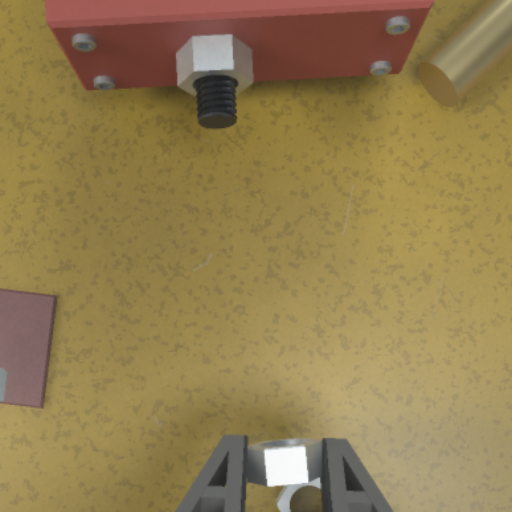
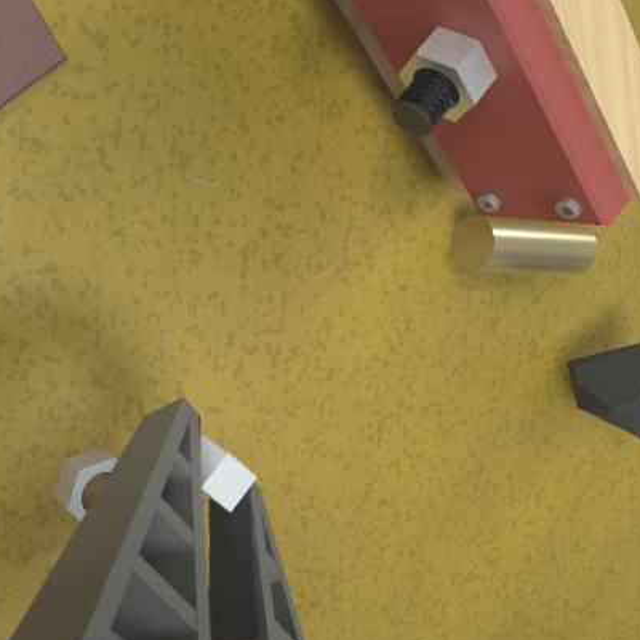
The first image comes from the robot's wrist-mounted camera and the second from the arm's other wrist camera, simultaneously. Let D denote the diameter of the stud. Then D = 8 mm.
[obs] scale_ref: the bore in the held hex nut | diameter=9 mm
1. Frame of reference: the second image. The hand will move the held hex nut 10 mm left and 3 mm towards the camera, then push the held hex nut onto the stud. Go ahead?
Not yet. Tilt the held hex nut's rear end 3.4 deg towards the camera, pivoting on its leading end. Then make that move, and guide it straight on.
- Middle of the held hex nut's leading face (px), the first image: (282, 443)
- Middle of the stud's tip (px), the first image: (217, 122)
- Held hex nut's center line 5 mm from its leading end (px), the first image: (285, 469)
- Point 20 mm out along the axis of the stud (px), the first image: (222, 224)
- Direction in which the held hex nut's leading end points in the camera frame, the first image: [-0.10, -0.99, -0.03]
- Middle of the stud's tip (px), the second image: (410, 120)
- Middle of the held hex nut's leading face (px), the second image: (221, 450)
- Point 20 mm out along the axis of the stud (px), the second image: (338, 208)
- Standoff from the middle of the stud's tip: 63 mm
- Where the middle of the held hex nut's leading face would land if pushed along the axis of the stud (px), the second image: (449, 162)
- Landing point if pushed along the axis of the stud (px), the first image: (266, 113)

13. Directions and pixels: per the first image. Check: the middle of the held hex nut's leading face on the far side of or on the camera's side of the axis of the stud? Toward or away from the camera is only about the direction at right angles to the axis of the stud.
Camera's side
